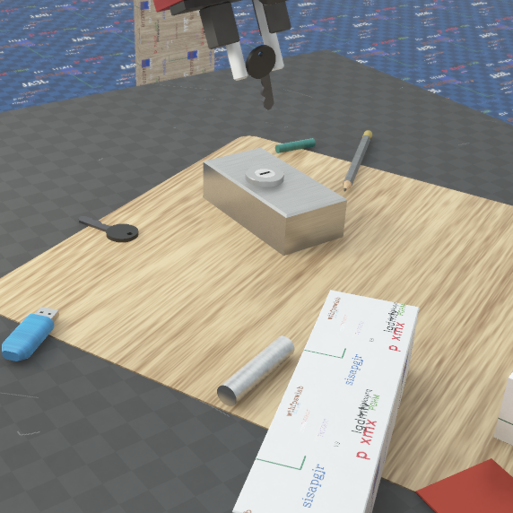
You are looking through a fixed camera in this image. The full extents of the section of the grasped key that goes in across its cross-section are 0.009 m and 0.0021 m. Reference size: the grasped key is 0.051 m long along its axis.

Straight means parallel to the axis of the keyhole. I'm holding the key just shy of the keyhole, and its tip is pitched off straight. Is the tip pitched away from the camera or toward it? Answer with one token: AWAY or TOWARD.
AWAY
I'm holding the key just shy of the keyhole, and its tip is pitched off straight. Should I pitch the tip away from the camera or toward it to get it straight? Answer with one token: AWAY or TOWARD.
TOWARD
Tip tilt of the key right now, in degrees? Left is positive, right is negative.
-10°
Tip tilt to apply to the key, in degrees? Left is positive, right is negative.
+10°
